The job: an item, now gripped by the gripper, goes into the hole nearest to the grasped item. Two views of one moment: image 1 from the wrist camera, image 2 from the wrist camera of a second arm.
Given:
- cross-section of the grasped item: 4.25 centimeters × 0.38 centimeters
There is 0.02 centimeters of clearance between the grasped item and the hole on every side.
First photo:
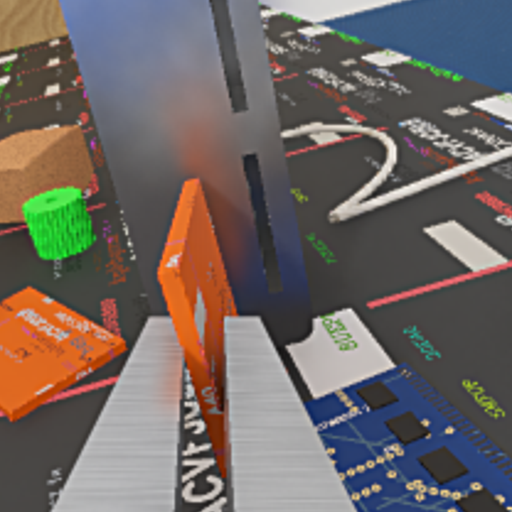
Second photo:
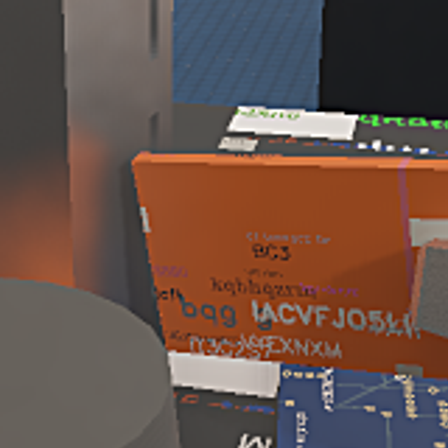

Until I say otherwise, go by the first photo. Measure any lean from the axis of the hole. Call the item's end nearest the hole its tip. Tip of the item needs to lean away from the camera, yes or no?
No

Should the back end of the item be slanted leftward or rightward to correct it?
It should be slanted rightward.

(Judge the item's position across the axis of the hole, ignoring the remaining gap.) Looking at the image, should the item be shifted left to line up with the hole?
No

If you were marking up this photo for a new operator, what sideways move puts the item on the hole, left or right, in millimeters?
Right, 14.3 mm

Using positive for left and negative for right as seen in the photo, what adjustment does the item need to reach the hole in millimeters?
-14.3 mm

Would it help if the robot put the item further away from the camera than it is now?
No

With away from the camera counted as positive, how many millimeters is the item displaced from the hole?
3.6 mm

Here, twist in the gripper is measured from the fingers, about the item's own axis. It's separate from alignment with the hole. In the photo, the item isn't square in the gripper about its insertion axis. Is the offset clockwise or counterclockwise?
Counterclockwise

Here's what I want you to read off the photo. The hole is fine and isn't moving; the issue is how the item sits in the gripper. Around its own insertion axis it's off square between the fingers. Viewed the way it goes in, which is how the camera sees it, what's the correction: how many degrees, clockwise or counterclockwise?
15 degrees clockwise

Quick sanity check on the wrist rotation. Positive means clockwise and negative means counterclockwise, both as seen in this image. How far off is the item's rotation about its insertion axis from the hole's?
-3°

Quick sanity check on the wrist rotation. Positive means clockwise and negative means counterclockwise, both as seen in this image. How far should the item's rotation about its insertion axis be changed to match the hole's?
3°

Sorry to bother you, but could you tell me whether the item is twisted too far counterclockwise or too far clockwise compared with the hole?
Counterclockwise
